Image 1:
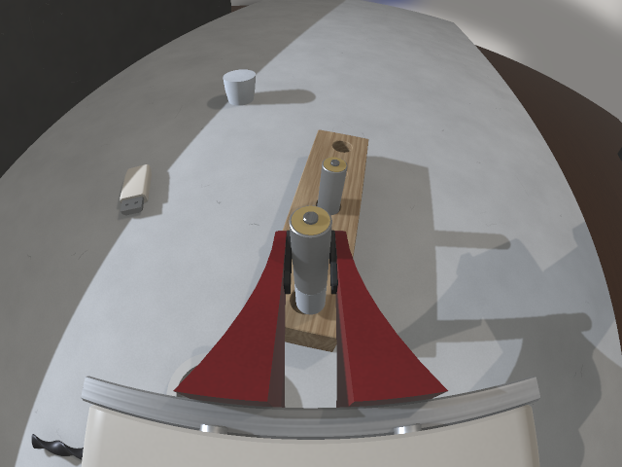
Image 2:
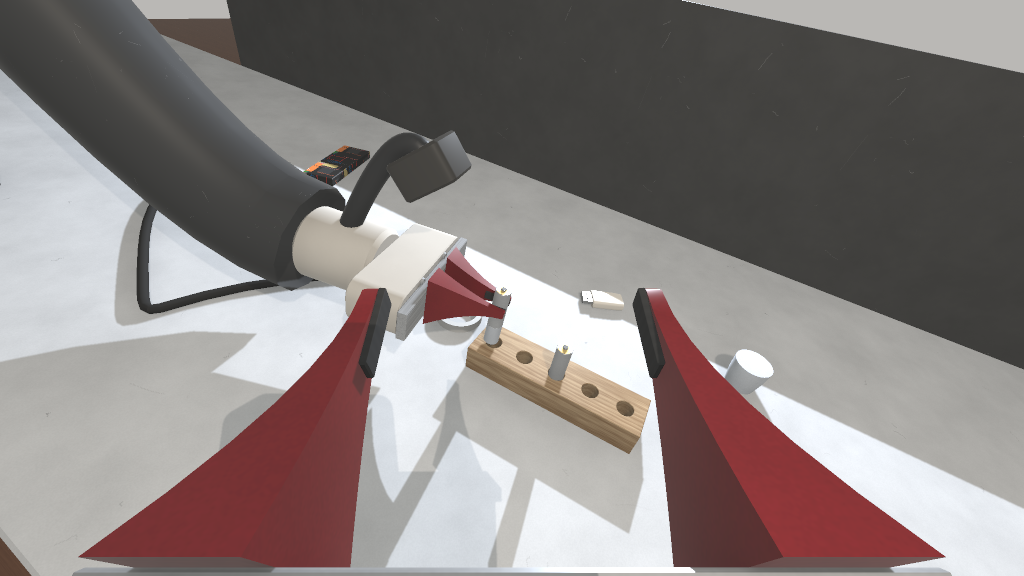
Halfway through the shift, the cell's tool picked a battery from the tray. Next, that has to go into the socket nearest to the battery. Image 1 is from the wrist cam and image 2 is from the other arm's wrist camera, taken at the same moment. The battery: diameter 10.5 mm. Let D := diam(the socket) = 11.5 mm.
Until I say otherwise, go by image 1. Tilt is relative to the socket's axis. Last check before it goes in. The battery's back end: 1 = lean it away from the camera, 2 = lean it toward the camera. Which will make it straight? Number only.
2
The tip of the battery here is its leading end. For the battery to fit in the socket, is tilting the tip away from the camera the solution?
Yes
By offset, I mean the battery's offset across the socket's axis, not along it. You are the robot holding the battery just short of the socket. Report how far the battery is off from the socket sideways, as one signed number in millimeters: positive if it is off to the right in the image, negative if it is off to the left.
+1.9 mm
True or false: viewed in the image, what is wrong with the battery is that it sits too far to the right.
True
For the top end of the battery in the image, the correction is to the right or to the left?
right
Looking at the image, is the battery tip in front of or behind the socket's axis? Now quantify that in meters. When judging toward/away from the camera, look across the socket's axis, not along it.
0.0019 m in front
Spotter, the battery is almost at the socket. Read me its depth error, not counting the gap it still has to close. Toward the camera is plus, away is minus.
+1.9 mm
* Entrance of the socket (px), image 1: (305, 299)
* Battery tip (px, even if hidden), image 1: (310, 301)
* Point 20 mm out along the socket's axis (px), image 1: (308, 273)
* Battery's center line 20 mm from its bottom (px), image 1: (310, 272)
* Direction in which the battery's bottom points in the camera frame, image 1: [0.00, 0.65, 0.76]
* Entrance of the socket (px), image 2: (493, 341)
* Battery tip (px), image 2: (490, 339)
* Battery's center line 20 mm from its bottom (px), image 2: (496, 318)
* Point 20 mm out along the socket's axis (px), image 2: (497, 321)
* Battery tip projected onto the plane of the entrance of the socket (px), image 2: (490, 342)
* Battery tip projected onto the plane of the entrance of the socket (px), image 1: (310, 305)
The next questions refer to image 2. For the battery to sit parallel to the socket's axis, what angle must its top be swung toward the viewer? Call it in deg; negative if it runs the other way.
3
